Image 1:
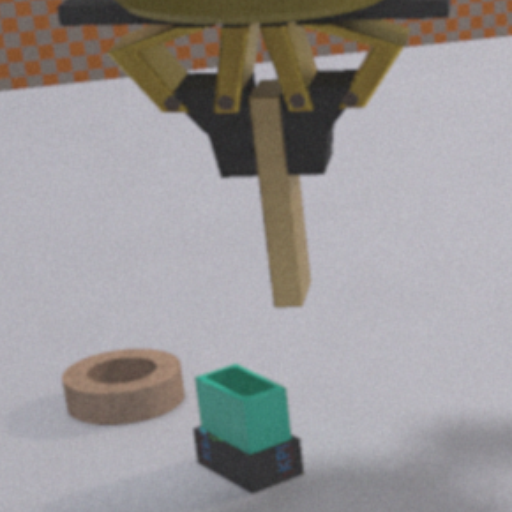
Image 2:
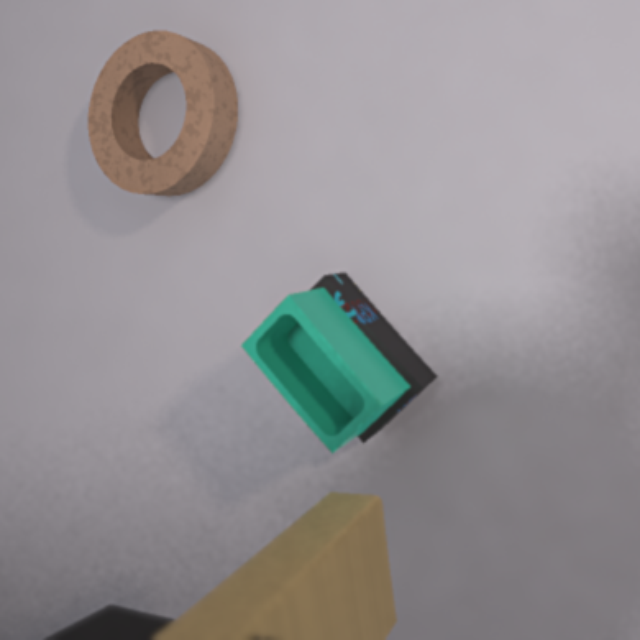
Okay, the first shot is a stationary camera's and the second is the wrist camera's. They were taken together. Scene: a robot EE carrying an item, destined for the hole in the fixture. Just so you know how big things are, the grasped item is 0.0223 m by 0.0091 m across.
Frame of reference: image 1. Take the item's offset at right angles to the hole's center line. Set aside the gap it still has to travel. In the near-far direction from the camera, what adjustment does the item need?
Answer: Move it farther from the camera.
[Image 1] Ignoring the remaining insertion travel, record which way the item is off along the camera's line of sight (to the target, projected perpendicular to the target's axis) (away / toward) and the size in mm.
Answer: Toward, 25.6 mm
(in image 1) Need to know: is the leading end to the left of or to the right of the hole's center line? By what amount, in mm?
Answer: Right, 19.4 mm
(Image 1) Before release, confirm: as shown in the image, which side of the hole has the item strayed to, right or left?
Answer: Right
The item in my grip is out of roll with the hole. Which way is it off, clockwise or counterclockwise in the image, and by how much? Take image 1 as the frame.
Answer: Clockwise, by 42°.
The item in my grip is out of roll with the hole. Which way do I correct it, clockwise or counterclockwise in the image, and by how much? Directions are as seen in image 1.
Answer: Counterclockwise, by 42°.
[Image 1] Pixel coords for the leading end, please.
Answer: (292, 294)
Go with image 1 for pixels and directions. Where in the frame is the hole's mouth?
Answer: (240, 381)
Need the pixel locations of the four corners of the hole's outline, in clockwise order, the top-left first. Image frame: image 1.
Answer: (202, 376), (234, 365), (277, 386), (245, 397)
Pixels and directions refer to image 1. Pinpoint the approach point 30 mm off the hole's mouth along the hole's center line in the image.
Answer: (229, 297)
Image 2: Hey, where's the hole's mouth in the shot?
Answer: (308, 375)
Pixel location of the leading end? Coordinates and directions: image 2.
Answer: (362, 559)
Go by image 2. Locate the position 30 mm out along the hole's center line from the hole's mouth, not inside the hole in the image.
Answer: (237, 406)
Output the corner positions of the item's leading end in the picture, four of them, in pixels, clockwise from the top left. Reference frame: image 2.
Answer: (330, 493), (380, 496), (395, 621), (347, 616)
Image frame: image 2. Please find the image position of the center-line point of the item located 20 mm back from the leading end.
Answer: (312, 617)
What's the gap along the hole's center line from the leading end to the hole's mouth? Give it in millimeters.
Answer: 38.3 mm
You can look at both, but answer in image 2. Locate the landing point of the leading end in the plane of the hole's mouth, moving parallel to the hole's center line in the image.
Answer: (426, 483)
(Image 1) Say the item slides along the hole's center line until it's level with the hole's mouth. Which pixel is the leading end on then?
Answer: (304, 405)
